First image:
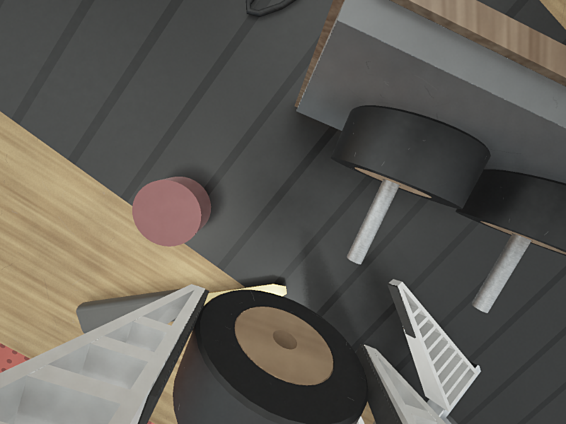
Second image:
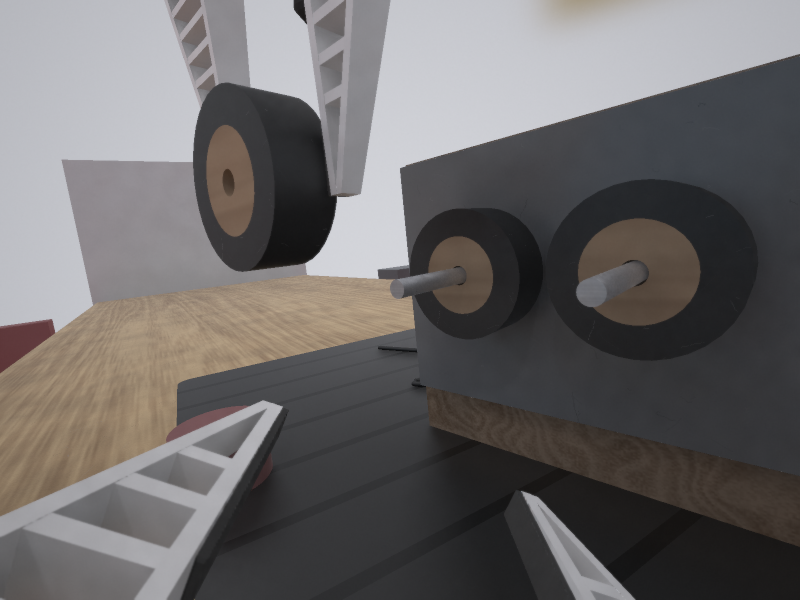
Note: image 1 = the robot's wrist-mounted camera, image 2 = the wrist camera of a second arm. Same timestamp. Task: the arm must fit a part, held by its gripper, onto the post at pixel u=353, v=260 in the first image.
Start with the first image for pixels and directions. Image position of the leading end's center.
(285, 339)
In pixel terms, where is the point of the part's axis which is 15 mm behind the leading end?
(264, 384)
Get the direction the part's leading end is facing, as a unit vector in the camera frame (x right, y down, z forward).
[0.38, -0.91, -0.18]
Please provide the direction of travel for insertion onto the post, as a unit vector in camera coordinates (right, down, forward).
[0.38, -0.91, -0.18]
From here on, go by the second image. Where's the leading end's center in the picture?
(289, 185)
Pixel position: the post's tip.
(396, 289)
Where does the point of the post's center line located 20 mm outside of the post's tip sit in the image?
(345, 300)
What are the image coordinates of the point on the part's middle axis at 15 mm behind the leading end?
(240, 183)
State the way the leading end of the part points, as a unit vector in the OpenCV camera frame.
[0.69, -0.17, 0.70]
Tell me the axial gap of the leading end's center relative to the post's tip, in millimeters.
18.3 mm
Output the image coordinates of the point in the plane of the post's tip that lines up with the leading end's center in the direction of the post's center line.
(338, 186)
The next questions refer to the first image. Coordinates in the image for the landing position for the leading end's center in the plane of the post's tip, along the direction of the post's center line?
(312, 280)
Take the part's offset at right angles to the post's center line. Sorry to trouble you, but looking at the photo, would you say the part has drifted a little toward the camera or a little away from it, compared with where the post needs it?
toward
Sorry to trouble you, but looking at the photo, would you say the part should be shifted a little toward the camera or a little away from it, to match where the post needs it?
away
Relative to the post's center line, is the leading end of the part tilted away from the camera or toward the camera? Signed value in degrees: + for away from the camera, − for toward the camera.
0
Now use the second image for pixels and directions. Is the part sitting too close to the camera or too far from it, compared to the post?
Too far
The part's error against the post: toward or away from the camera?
Away
